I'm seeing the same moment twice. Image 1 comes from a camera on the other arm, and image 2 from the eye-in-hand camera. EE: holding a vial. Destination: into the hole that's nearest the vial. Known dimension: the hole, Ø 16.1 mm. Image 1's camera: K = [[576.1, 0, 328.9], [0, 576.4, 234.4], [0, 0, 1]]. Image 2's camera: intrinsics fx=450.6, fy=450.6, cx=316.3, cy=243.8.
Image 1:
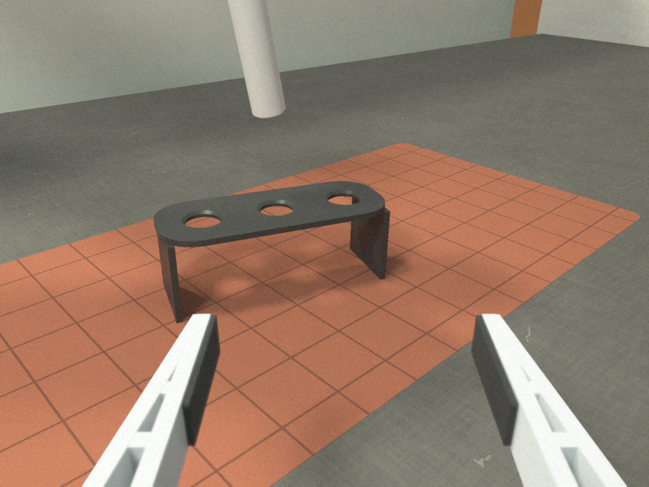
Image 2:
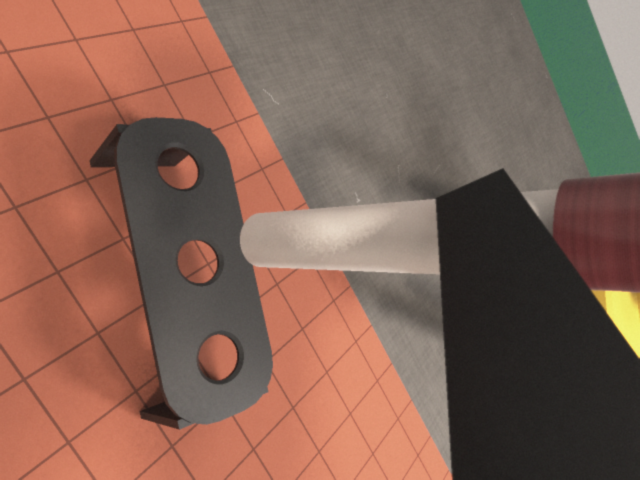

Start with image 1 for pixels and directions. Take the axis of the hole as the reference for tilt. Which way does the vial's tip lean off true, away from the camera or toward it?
Away
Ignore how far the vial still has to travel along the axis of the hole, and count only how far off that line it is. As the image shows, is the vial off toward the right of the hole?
No
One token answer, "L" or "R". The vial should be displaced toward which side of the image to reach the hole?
R
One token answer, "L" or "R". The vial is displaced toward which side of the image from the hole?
L
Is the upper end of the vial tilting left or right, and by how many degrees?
Left, 9.0 degrees
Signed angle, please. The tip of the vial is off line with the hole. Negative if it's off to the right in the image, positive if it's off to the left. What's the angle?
-9.0°
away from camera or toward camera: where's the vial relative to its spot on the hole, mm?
away from camera, 3 mm
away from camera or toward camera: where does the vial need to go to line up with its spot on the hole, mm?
toward camera, 3 mm
